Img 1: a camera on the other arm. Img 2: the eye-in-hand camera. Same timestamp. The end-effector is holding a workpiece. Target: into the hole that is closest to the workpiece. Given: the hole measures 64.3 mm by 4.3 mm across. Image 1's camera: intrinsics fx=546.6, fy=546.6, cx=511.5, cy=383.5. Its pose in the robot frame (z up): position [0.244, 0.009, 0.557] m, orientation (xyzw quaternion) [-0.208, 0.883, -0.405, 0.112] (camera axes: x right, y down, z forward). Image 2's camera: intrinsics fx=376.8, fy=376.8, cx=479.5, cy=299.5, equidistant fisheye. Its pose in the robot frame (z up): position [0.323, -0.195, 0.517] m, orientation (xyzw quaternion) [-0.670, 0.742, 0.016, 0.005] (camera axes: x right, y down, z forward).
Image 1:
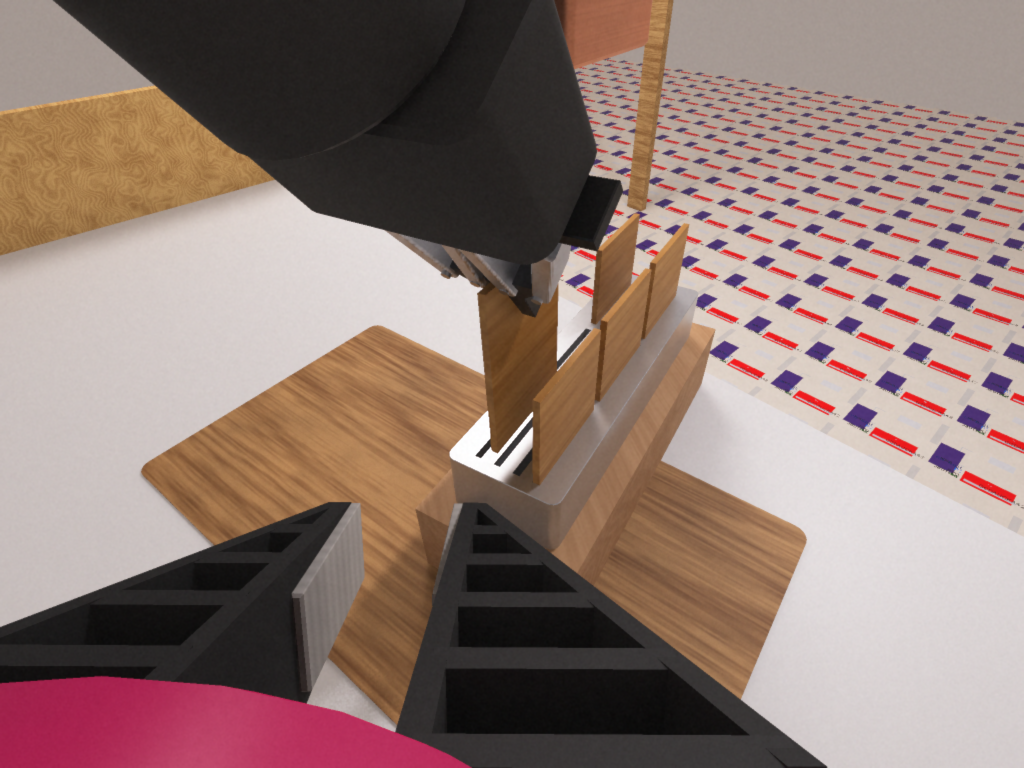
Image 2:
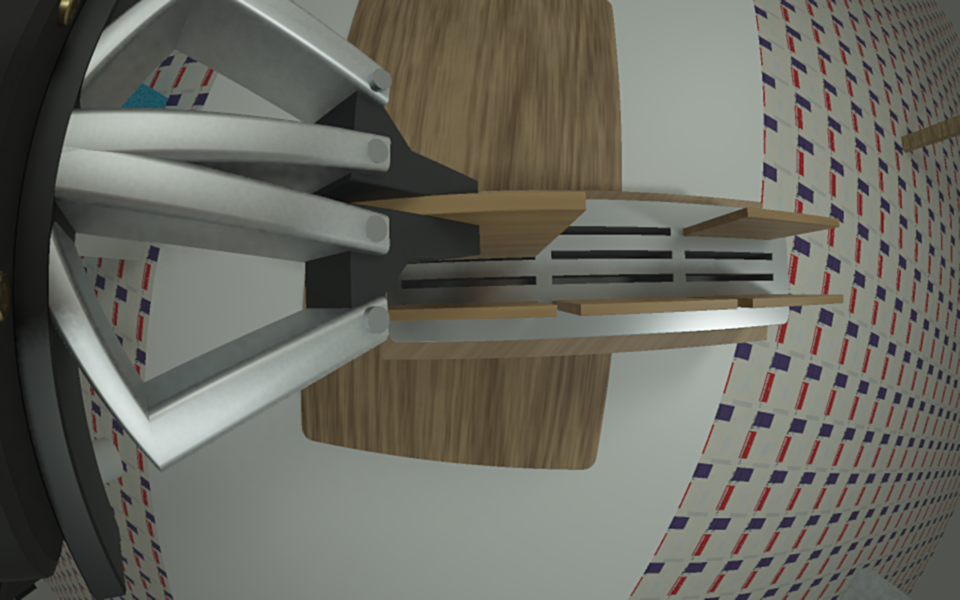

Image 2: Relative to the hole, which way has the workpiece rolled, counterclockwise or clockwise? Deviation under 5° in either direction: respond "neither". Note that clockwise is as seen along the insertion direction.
neither

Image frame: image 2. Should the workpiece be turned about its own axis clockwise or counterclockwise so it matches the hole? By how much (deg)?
clockwise, 0.3°

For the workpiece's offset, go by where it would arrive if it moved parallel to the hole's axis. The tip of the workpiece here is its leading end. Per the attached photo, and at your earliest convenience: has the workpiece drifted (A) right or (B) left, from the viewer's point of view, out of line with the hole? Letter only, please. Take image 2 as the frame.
B

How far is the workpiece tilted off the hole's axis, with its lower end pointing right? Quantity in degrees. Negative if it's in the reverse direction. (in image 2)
+0.2
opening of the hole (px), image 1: (527, 427)
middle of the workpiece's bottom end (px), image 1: (526, 414)
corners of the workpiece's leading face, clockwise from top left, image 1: (550, 380), (556, 382), (497, 454), (491, 451)
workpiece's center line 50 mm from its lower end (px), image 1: (524, 340)
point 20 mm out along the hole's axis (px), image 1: (527, 401)
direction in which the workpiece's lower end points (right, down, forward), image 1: [0.04, 0.76, 0.65]
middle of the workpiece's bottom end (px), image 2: (463, 254)
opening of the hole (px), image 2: (467, 257)
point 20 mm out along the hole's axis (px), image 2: (464, 252)
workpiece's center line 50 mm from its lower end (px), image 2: (450, 237)
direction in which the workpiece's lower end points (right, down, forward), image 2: [0.03, -0.01, 1.00]
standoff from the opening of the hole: 11 mm
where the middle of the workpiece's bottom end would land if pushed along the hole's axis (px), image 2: (464, 257)
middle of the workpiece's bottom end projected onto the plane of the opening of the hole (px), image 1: (526, 429)
